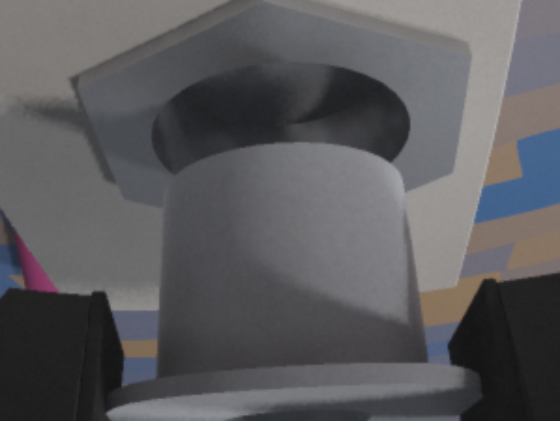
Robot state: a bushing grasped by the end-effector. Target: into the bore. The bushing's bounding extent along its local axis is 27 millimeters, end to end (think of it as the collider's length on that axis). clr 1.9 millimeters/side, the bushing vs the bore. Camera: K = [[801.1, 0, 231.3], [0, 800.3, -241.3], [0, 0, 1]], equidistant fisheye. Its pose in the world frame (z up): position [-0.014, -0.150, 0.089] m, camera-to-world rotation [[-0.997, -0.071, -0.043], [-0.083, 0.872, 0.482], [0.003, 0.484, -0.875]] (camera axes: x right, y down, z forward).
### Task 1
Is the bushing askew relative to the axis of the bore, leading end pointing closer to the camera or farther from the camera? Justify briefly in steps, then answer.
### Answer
If it were straight, the bushing would be seen about 61° from end-on
It's seen about 64° from end-on
Its back end leans 64 - 61 = 3° farther from the camera, so its leading end points closer to the camera
=> closer

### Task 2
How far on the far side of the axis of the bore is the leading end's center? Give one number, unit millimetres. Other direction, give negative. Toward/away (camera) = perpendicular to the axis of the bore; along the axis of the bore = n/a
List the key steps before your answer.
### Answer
Leading end at (283, 199), bore at (281, 141)
Gap along the axis ≈ 7.9 mm
Pushed straight in, it lands at (281, 144)
Its miss has a component of 3.3 px farther from the camera
Scale that way ≈ 4.39 px/mm
Offset = 3.3 / 4.39 = 0.8 mm
=> 0.8

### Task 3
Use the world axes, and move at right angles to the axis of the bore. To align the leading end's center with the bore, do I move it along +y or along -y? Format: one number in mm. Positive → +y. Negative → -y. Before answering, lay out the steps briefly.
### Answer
Move right ≈ 0.1 mm, along [-0.99, -0.16, 0.00]
Move farther from the camera ≈ -0.7 mm, along [-0.16, 0.99, 0.00]
y: 0.1 × -0.16 + -0.7 × 0.99 = -0.7 mm
=> -0.7

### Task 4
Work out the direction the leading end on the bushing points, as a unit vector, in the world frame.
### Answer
[0.01, -0.06, -1.00]

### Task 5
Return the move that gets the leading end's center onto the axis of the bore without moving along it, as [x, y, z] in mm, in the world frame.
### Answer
[0.0, -0.7, 0.0]

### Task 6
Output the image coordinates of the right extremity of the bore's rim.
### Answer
(409, 130)

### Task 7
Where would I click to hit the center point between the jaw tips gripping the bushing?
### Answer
(292, 326)

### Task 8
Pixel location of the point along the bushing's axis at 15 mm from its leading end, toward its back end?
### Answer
(289, 318)

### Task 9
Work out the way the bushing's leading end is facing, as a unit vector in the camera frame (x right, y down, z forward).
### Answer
[-0.01, -0.54, 0.84]
